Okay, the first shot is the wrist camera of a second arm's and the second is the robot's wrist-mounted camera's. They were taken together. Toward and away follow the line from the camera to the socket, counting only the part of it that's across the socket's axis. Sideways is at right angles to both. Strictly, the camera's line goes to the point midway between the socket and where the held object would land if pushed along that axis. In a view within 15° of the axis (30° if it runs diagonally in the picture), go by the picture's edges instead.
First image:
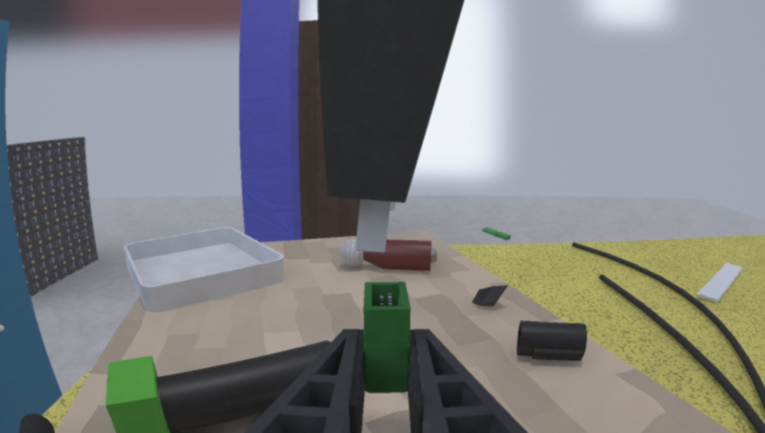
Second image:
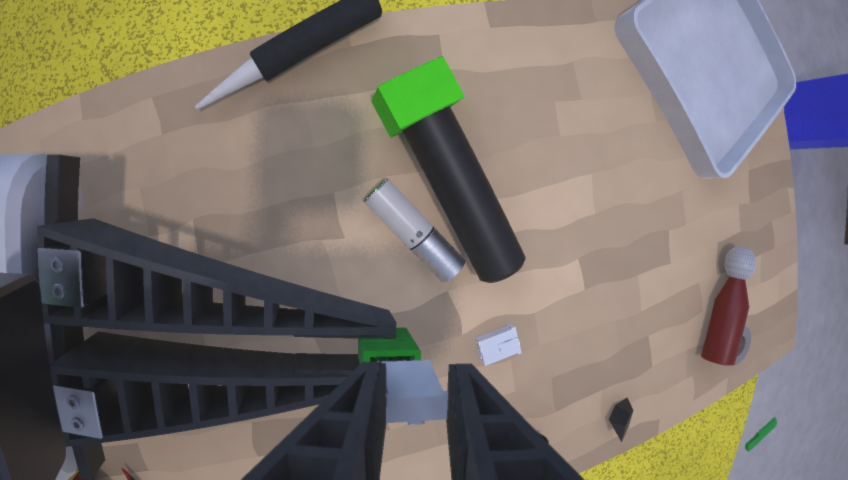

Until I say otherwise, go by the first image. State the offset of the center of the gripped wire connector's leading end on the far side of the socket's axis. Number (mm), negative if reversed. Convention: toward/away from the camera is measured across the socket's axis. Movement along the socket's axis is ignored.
+1.6
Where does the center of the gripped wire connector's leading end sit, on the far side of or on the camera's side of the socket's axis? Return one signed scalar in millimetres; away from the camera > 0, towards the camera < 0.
+1.6
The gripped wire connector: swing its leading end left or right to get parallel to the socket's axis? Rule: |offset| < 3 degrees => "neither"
right
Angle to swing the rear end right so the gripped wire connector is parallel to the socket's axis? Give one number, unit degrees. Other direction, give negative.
-6
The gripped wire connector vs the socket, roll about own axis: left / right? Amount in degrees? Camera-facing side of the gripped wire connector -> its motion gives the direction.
right, 1 degree
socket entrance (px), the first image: [386, 294]
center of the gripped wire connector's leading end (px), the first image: [370, 243]
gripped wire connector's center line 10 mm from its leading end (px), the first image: [374, 202]
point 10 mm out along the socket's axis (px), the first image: [386, 255]
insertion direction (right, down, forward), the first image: [0.00, 0.98, 0.20]
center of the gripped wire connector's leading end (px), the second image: [405, 371]
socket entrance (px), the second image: [392, 367]
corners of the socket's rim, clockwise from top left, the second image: [369, 356], [414, 355], [414, 376], [369, 378]
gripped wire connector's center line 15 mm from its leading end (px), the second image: [414, 400]
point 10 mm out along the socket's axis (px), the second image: [397, 380]
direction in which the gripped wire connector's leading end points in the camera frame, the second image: [-0.19, -0.19, 0.96]
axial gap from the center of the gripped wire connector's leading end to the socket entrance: 12.4 mm
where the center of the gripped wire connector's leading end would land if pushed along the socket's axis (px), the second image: [398, 355]
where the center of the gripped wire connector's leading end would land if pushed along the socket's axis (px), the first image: [370, 292]
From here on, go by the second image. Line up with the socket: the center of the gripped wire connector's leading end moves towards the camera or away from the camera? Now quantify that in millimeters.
away, 2.8 mm
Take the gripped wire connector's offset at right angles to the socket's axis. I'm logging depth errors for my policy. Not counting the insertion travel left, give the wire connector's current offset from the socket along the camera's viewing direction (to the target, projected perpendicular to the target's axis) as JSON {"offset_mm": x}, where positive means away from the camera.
{"offset_mm": -2.8}
